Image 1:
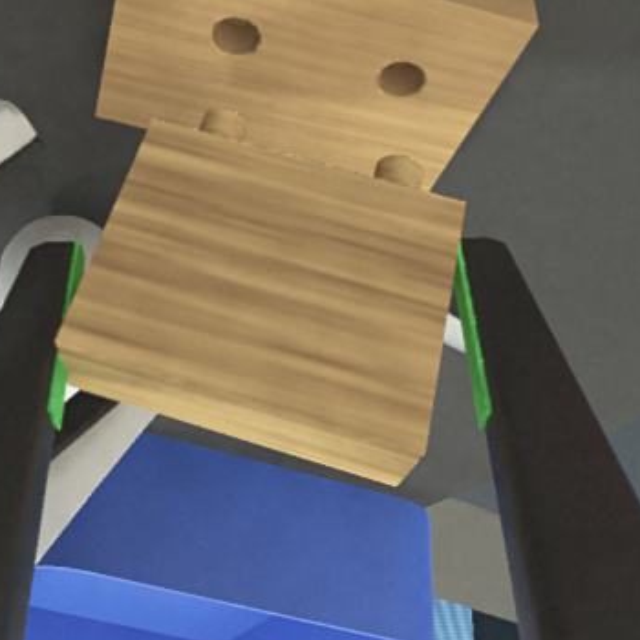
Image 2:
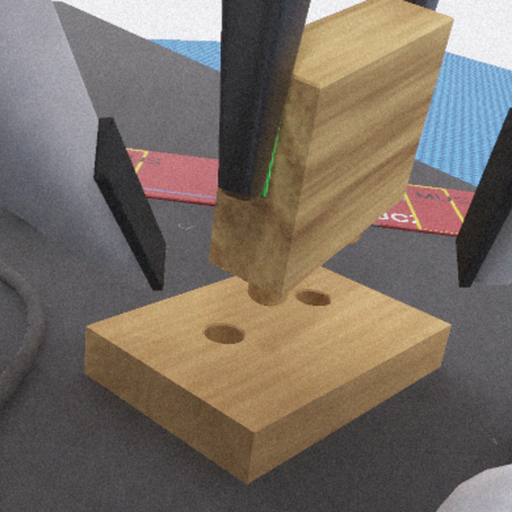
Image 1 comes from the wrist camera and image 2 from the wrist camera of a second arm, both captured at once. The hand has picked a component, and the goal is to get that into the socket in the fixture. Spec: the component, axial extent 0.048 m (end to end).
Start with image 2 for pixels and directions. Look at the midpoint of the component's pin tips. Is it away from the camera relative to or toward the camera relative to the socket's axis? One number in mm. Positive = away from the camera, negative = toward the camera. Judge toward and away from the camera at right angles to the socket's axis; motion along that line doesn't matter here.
-2.4
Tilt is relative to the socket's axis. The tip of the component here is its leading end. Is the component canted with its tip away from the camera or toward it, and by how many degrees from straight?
Tip away from the camera, 12°
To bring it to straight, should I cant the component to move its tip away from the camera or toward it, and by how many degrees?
Tip toward the camera, 12°
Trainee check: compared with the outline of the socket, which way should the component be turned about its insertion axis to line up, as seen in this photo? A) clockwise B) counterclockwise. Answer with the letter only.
A
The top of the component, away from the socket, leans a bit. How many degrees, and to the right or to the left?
2° to the right
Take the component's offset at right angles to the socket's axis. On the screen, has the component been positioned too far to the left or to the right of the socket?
It has been positioned too far to the right.
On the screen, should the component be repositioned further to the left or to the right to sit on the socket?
It should be repositioned further to the left.
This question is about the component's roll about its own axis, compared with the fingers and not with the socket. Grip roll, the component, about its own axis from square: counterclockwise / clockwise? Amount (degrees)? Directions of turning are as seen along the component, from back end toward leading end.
6 degrees clockwise
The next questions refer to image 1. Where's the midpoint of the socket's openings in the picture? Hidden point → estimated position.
[319, 59]
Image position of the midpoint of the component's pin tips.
[312, 143]
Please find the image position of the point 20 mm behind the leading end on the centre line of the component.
[282, 245]
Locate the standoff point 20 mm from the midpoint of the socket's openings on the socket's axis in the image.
[313, 145]
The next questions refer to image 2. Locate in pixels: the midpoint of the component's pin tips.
[307, 263]
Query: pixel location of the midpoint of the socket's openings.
[271, 314]
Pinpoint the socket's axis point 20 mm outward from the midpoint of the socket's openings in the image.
[284, 227]
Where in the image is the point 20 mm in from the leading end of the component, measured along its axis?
[325, 177]
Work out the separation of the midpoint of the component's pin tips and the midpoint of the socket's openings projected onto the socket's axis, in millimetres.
13.8
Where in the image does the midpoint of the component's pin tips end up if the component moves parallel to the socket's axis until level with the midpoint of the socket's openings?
[297, 323]
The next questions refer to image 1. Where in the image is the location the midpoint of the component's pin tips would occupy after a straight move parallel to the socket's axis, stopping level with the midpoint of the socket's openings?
[316, 86]
